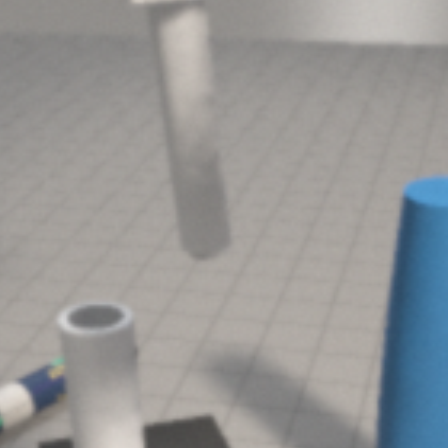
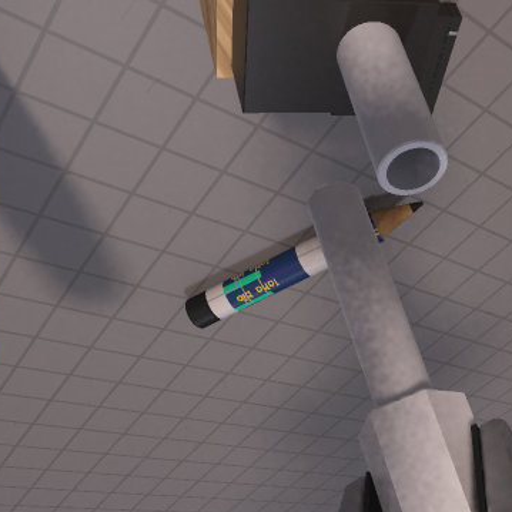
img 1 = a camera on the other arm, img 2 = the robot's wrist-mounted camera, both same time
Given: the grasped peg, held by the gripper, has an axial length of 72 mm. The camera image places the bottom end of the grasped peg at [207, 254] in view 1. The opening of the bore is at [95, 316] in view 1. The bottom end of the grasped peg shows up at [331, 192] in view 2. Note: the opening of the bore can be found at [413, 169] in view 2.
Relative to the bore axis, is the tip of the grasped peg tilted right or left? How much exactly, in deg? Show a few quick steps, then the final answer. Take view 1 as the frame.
Tip at [207, 254]
30 mm back along its center line: [187, 97]
If it were straight, that would be at [203, 99]
The difference has a component of 15.1 px left
At about 5.42 px/mm, that's 15.1 / 5.42 = 2.8 mm
Its rear end leans asin(2.8 / 30) = 5° that way, so its tip points right
Answer: right, 5°
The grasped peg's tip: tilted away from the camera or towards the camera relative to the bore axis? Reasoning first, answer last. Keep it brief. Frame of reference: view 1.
Tip at [207, 254]
30 mm back along its center line: [187, 97]
If it were straight, that would be at [203, 99]
The difference has a component of 3.2 px away from the camera
At about 1.45 px/mm, that's 3.2 / 1.45 = 2.2 mm
Its rear end leans asin(2.2 / 30) = 4° that way, so its tip points towards the camera
Answer: towards
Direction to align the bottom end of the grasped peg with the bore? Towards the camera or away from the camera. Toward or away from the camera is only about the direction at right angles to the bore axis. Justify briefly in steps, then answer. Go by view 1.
View 1: tip at [207, 254], bore at [95, 316]
View 2: tip at [331, 192], bore at [413, 169]
Let g be the gap along the axis, d the offset away from view 1's camera, and s the offset to the right in view 1
s ≈ 23.9 mm
In view 1 it looks 10.6 mm out along the axis: 0.9 g + 0.43 d - 0.03 s = 10.6
In view 2 it looks -16.1 mm across the axis (right is positive): -0.63 d - 0.78 s = -16.1
Solving: g = 14.5 mm, d = -4.0 mm
Answer: away
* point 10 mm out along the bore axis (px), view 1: [90, 272]
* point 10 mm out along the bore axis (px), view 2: [426, 203]
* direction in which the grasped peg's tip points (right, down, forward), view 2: [-0.32, -0.88, 0.36]
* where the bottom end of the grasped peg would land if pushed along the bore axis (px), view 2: [315, 140]
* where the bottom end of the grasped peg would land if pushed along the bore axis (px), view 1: [209, 318]
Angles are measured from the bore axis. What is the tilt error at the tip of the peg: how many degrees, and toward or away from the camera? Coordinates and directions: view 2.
7° toward the camera
